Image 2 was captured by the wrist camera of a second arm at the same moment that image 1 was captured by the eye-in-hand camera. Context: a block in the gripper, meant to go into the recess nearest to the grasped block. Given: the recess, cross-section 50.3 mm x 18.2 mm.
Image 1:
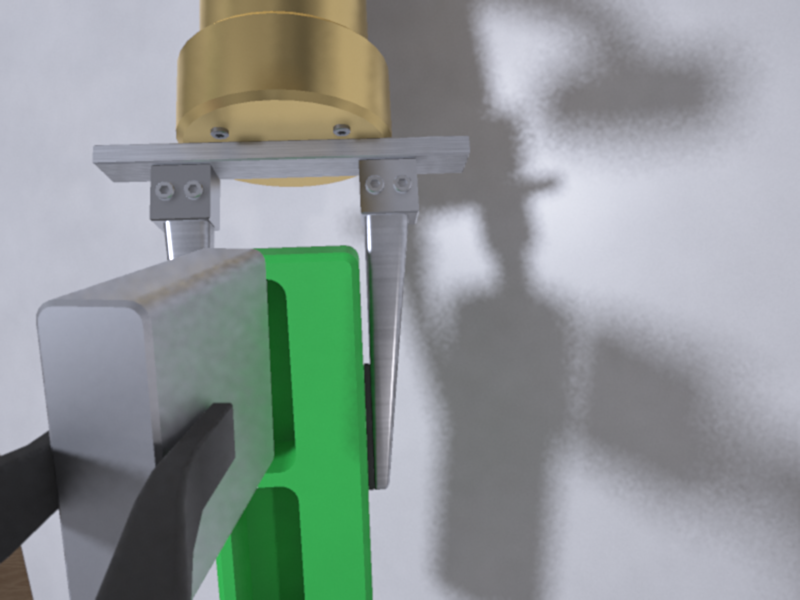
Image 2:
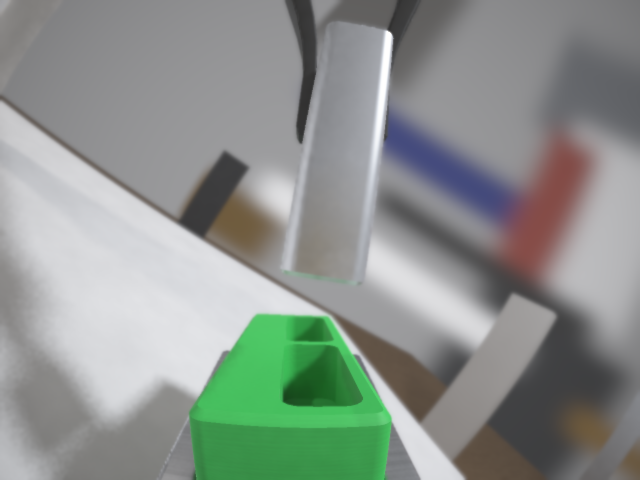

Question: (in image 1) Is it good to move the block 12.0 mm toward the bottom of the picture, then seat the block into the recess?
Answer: No. Swing the block's rear end 7° right, pivoting on its leading end. Then make that move, and guide it straight in.
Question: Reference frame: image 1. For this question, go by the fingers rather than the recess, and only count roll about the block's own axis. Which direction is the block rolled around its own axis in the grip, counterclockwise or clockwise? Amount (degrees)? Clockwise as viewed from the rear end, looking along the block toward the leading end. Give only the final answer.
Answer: 0°
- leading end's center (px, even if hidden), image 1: (236,360)
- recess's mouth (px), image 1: (254,379)
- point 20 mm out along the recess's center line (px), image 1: (239,406)
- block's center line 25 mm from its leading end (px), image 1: (188,404)
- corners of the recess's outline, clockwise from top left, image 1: (209,281), (285,278), (297,471), (225,475)
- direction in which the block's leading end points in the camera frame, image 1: [0.06, -0.20, 0.98]
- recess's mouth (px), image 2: (315,367)
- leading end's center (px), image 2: (316,277)
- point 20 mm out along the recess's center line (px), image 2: (317,296)
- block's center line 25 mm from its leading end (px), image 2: (333,172)
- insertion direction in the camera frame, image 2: [-0.04, 1.00, -0.05]
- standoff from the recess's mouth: 25.9 mm
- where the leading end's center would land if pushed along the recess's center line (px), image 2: (313,383)
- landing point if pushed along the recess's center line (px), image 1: (256,332)
